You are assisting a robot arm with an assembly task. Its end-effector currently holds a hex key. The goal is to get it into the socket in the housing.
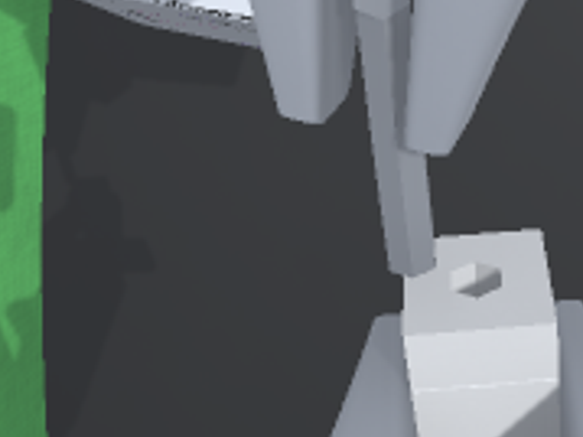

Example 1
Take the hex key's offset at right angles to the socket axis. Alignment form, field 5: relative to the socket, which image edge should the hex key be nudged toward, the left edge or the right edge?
Right edge
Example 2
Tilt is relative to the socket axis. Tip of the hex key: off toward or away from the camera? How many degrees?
Away, 2°
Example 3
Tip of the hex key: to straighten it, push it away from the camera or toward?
Toward
